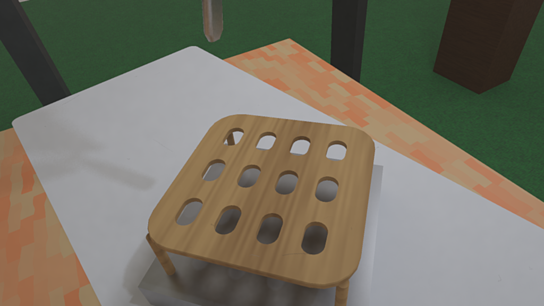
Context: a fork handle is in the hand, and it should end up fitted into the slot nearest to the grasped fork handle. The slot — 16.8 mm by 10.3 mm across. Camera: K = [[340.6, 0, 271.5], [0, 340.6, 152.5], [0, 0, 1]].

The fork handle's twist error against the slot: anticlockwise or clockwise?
The twist error is clockwise.
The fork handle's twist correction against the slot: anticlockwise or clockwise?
The twist correction is anticlockwise.
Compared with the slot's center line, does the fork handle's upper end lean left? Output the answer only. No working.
no
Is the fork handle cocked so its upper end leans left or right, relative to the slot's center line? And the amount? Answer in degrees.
right, 9°
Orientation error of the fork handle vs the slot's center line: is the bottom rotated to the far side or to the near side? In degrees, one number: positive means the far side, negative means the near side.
-2
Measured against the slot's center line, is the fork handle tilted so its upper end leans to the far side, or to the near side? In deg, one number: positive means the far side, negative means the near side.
2
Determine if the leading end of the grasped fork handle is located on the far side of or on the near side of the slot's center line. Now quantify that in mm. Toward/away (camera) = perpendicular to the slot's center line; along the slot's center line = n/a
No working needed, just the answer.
near side, 3.1 mm
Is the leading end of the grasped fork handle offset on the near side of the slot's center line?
yes
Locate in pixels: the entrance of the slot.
(233, 136)
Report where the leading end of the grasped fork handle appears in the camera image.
(214, 39)
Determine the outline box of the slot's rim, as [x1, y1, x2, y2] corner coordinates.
[222, 127, 244, 145]
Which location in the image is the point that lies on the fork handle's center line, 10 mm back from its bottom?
(212, 17)
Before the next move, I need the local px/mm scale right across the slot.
1.7
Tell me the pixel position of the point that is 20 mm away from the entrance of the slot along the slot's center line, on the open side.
(227, 108)
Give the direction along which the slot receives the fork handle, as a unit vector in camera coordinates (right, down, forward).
[0.09, 0.74, 0.67]
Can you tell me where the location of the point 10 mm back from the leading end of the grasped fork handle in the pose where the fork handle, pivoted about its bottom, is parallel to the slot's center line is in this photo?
(209, 18)
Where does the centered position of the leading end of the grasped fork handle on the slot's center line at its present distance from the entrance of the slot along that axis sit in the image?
(212, 37)
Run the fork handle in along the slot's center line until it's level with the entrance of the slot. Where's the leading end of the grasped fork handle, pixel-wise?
(234, 139)
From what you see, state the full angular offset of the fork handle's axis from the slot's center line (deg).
9°
